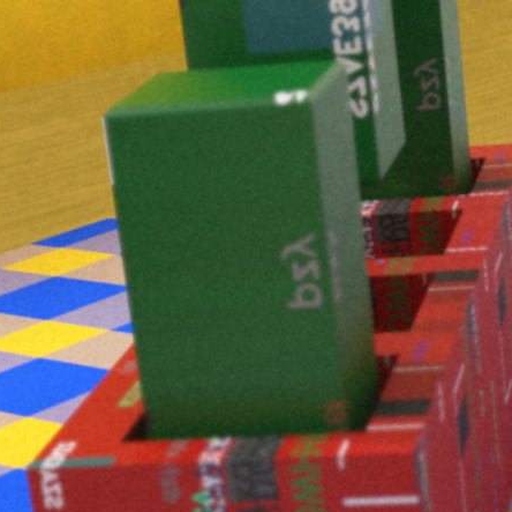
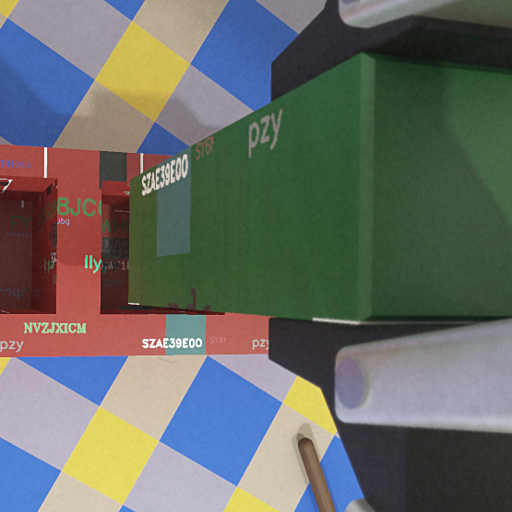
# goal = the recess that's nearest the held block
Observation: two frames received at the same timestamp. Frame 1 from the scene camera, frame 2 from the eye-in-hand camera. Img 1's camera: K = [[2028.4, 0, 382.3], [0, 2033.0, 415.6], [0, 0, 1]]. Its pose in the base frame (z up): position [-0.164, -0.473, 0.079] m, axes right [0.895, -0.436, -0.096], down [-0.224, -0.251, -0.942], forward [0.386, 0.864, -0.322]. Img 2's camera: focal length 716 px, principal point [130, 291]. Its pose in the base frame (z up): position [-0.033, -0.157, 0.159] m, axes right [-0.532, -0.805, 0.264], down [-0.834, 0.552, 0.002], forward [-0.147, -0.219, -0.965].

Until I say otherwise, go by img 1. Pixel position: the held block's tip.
[308, 172]
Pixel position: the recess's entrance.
[320, 306]
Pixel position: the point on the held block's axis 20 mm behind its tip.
[292, 34]
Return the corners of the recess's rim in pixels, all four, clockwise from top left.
[240, 283], [436, 272], [409, 331], [195, 342]
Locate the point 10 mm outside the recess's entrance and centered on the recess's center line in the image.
[313, 240]
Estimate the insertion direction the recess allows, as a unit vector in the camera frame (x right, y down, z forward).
[0.10, 0.94, 0.32]
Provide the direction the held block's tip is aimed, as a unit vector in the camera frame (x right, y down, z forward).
[0.10, 0.94, 0.32]
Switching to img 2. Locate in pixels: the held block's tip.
[186, 243]
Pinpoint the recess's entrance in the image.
[164, 249]
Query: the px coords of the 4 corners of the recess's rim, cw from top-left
[101, 180], [226, 187], [224, 314], [100, 314]
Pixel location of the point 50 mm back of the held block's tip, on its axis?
[307, 223]
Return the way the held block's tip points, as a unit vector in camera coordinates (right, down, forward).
[-0.26, -0.01, 0.96]
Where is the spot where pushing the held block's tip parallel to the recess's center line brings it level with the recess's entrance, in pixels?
[158, 249]
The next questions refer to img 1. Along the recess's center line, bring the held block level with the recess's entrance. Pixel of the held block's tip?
[322, 303]
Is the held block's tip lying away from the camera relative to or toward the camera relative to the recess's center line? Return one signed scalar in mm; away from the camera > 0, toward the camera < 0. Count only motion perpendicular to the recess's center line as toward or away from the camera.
2
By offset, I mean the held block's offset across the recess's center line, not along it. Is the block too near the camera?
No
